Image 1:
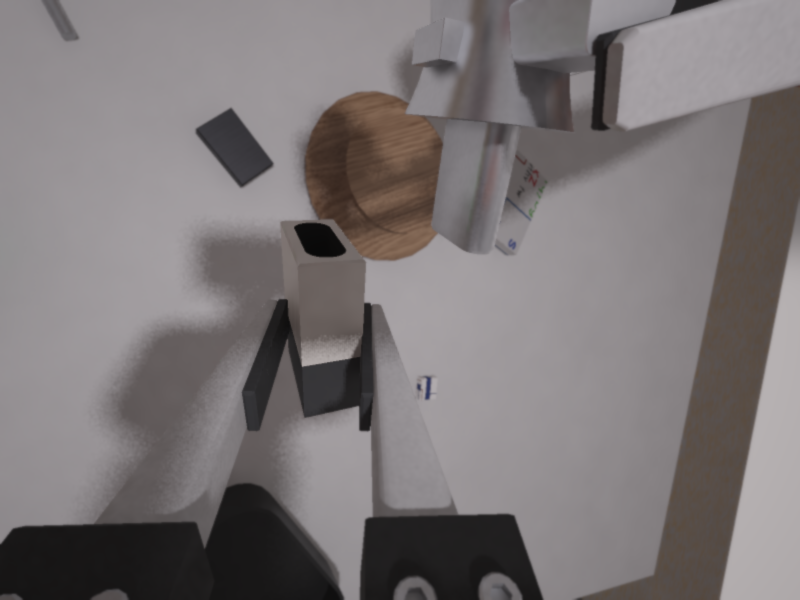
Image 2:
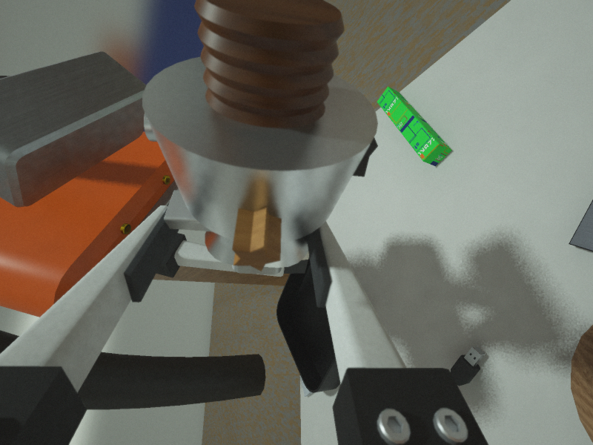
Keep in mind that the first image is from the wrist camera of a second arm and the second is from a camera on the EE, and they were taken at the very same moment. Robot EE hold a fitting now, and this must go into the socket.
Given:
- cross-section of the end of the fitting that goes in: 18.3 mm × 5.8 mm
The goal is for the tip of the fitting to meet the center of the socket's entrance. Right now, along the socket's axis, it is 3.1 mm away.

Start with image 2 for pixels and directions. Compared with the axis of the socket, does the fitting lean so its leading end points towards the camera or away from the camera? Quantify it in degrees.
away, 2 degrees
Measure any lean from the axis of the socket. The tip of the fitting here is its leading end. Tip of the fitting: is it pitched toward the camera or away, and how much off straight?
Away, 2°
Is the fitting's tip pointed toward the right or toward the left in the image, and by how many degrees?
Toward the left, 2°
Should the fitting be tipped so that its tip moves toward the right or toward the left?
Its tip should move toward the right.
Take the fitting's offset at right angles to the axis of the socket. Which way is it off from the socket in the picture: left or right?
Left
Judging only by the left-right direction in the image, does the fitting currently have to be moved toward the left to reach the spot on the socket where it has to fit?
No
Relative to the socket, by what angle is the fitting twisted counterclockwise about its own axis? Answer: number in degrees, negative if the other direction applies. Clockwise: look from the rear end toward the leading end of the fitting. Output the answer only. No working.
-3
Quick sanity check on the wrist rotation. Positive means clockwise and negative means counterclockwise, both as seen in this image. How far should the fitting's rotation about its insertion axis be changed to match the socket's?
-3°
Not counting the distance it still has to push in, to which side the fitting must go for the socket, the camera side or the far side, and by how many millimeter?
To the far side, 24.8 mm.
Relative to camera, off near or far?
Near
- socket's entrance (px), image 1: x=318, y=238
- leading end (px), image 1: x=459, y=238
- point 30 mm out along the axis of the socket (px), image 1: x=315, y=55
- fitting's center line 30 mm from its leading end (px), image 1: x=493, y=50
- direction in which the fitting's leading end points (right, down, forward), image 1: [-0.11, 0.90, 0.43]
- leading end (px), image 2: x=257, y=267
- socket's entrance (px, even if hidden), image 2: x=286, y=223
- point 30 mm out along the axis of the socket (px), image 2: x=292, y=170
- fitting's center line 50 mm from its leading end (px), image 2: x=263, y=164
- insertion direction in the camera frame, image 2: [-0.10, 0.64, 0.76]
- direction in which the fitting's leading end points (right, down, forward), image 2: [-0.14, 0.61, 0.78]
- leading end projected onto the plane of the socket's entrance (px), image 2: x=257, y=271
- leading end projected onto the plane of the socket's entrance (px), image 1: x=456, y=253
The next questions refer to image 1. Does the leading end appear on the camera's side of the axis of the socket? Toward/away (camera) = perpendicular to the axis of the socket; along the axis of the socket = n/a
yes
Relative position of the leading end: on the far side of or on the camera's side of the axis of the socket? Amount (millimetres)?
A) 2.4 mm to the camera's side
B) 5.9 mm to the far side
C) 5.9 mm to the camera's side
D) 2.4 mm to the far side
A
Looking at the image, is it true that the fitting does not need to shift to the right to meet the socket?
Yes
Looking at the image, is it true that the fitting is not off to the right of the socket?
No
